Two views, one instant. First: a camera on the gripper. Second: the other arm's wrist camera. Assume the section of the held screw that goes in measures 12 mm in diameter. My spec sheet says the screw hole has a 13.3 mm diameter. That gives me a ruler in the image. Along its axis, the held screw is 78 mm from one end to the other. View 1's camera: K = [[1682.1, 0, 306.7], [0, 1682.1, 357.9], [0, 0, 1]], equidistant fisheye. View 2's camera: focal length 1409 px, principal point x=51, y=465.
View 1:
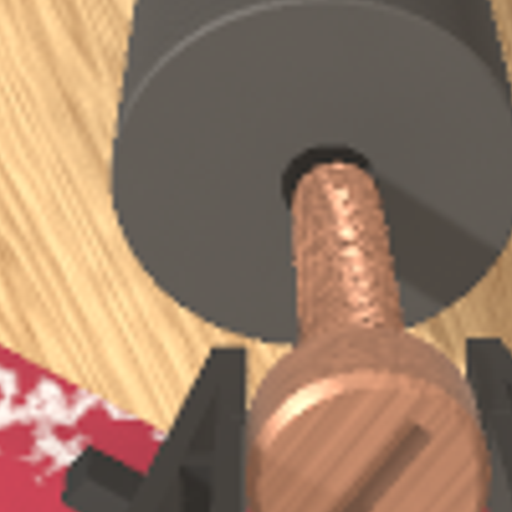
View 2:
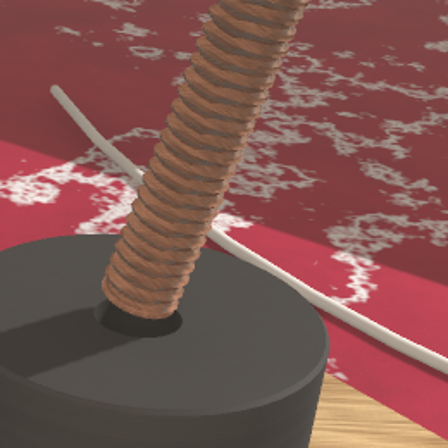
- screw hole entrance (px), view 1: x=329, y=186
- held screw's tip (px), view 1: x=336, y=202
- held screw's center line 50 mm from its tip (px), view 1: x=354, y=358
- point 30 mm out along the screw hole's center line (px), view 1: x=337, y=319
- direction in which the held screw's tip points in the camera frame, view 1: [-0.02, -0.42, 0.91]
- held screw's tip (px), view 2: x=137, y=297
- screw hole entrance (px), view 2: x=138, y=316
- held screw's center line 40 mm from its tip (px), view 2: x=242, y=45
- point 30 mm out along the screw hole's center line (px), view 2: x=163, y=121
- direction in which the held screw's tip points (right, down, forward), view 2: [-0.31, 0.76, 0.57]
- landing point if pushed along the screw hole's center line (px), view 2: x=134, y=318
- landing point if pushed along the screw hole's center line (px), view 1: x=335, y=188
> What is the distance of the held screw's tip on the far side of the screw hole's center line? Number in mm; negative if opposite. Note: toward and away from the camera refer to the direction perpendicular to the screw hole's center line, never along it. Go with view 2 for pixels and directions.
-0.7
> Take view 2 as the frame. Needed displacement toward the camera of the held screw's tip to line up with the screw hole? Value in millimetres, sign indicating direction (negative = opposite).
-0.7
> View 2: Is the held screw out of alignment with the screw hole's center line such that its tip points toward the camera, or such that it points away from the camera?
away
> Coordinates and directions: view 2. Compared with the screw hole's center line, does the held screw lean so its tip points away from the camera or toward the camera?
away
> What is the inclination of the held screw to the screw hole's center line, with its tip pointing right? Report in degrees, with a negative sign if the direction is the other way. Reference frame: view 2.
-14
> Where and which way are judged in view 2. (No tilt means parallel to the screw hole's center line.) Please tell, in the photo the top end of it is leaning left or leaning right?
right
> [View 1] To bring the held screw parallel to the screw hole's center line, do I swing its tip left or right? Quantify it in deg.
right, 1°
